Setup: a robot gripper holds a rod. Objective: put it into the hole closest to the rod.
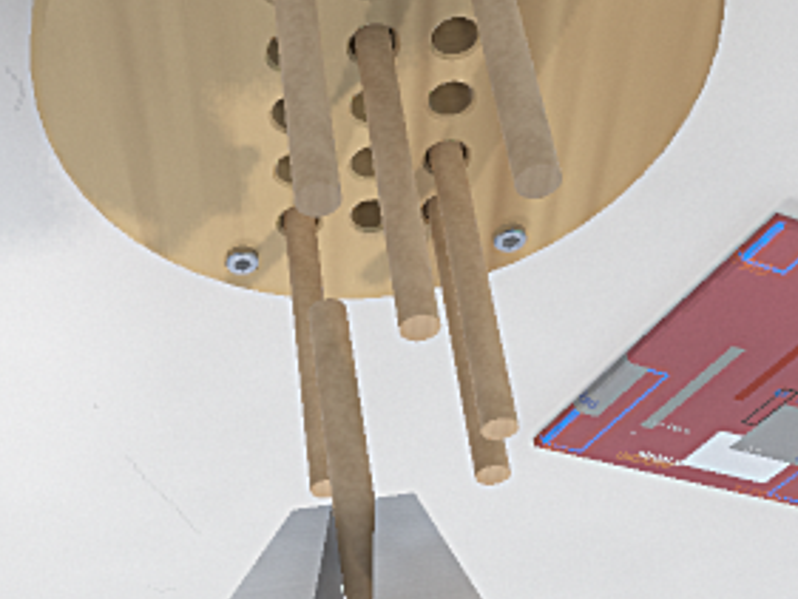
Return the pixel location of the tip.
(327, 311)
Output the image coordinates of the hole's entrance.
(294, 114)
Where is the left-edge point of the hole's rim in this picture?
(272, 117)
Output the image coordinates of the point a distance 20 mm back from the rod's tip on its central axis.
(347, 455)
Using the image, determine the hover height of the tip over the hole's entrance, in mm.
35.6
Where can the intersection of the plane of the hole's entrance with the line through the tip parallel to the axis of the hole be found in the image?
(302, 99)
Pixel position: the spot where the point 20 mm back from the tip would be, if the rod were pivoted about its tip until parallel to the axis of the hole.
(344, 456)
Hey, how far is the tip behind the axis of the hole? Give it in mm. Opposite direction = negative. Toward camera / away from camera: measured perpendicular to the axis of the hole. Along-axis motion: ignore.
-2.5
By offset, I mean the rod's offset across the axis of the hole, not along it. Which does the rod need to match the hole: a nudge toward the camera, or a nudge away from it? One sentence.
It needs a nudge away from the camera.
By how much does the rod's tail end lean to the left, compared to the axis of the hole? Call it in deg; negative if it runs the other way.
-1
